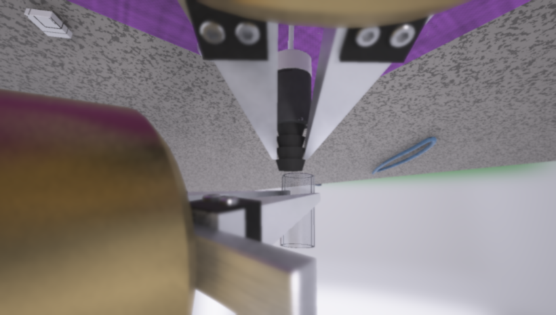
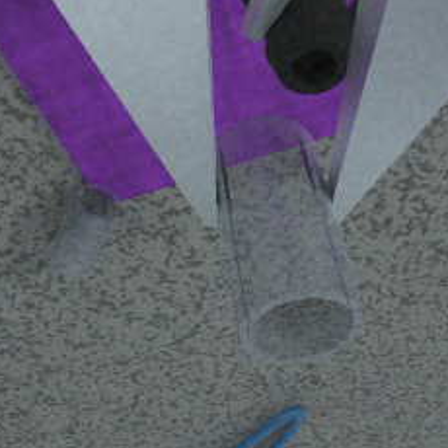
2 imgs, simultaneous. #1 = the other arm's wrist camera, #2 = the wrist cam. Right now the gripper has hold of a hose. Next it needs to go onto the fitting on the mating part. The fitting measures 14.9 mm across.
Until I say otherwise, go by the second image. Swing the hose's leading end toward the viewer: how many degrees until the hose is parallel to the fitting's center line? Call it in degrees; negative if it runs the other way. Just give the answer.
6
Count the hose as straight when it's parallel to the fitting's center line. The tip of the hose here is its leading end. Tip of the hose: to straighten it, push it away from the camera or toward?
Toward
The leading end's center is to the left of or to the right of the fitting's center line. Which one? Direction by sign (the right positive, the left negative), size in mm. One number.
-10.9
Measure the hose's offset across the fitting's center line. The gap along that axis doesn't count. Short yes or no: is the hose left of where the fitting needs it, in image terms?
Yes
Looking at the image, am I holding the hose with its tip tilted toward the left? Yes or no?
Yes
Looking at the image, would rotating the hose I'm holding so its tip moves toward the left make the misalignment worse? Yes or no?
Yes
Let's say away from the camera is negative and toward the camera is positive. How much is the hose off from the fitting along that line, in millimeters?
-17.0 mm
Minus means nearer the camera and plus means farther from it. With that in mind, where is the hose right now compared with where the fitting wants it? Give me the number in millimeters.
+17.0 mm
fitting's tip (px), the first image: (290, 170)
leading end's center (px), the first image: (298, 175)
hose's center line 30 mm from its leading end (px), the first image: (297, 230)
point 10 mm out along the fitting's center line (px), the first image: (290, 191)
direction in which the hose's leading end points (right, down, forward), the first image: [0.03, -0.97, 0.25]
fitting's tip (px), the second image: (313, 68)
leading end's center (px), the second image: (261, 153)
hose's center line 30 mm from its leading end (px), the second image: (291, 285)
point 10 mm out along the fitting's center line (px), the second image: (322, 113)
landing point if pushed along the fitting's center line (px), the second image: (261, 146)
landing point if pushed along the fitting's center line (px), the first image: (298, 172)
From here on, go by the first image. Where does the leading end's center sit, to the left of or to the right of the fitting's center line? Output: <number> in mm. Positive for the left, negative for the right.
-4.1
